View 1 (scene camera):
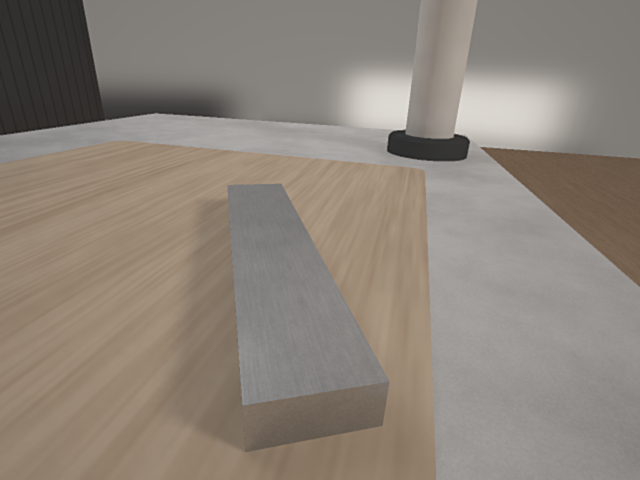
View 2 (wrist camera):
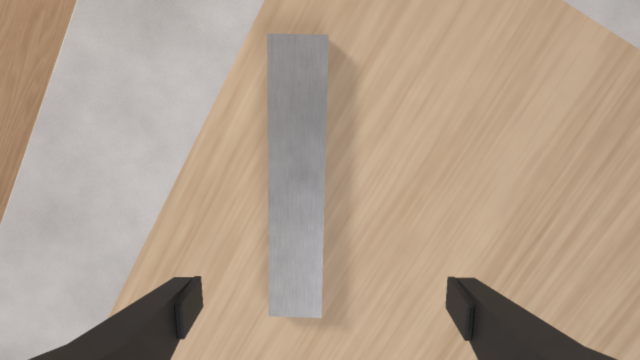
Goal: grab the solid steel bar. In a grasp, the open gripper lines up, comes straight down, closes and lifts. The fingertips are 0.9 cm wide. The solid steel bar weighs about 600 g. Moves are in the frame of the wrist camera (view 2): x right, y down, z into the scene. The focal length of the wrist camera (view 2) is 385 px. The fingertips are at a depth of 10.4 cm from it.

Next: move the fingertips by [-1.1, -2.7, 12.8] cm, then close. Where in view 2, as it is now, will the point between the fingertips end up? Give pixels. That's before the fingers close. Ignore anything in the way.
[302, 184]

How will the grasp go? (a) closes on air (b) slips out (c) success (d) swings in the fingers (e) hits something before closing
c
